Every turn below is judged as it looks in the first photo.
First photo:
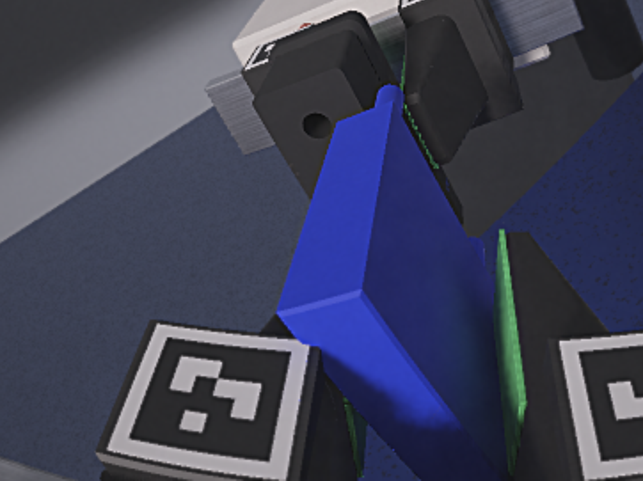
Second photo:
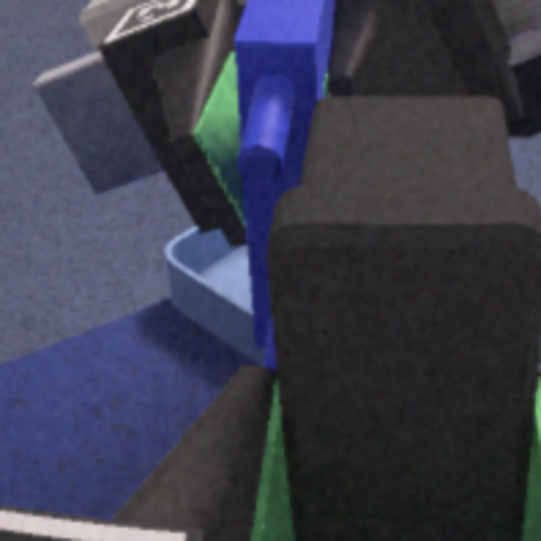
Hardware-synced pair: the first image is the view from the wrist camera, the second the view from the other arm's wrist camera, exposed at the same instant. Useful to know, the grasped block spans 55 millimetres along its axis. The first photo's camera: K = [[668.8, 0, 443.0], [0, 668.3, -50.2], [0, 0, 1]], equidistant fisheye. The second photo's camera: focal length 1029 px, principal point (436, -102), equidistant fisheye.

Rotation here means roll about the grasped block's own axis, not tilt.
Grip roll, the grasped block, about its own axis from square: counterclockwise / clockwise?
counterclockwise

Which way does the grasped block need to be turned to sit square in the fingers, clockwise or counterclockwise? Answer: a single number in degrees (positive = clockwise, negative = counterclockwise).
25

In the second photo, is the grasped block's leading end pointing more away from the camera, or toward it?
toward
